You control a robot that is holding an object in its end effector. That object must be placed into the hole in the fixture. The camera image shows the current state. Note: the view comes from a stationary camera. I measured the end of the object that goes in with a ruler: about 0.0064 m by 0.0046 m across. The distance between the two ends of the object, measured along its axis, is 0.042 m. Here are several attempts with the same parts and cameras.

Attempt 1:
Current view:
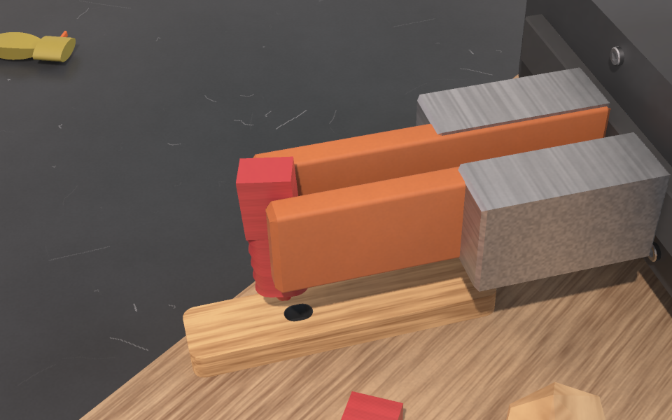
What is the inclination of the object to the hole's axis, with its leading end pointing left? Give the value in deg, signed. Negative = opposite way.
-2
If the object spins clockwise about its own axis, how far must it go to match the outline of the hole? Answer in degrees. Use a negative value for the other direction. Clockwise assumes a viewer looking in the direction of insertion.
-17
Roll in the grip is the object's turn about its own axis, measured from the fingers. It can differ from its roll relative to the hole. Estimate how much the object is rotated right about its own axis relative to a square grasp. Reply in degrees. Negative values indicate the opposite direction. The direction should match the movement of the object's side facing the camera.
-16
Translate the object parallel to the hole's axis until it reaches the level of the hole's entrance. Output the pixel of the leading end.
(285, 310)

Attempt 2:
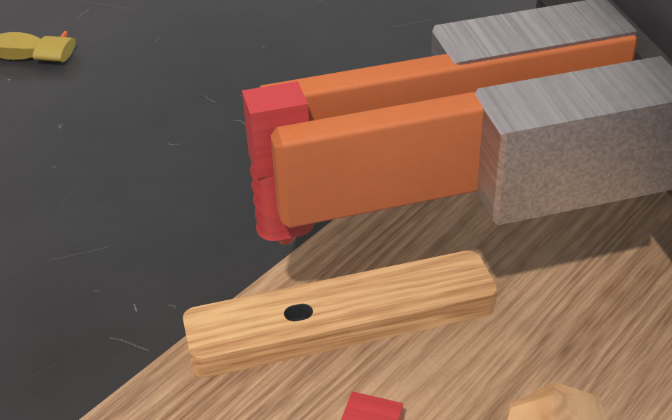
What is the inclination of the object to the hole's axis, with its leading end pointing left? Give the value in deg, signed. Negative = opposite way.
0
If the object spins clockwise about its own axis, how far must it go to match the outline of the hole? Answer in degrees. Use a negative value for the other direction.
0
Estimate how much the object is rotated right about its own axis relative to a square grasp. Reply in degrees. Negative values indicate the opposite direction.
0
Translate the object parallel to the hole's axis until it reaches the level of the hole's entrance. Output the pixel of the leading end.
(292, 312)

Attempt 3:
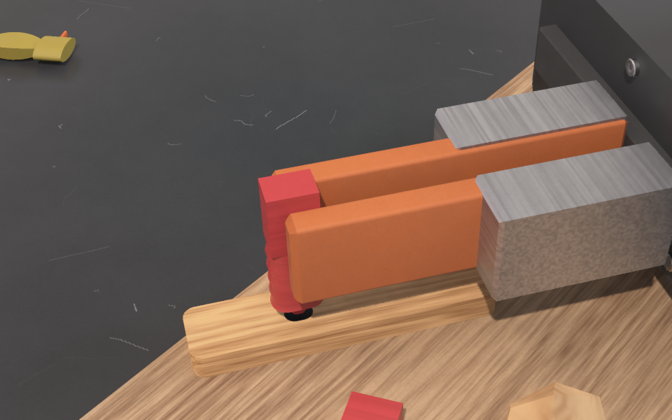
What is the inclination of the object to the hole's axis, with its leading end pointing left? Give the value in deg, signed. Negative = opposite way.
0
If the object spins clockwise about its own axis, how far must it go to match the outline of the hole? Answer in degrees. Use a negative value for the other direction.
0
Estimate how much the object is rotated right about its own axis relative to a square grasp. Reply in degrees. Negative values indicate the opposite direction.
0
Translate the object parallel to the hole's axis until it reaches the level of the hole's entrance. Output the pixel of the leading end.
(298, 312)
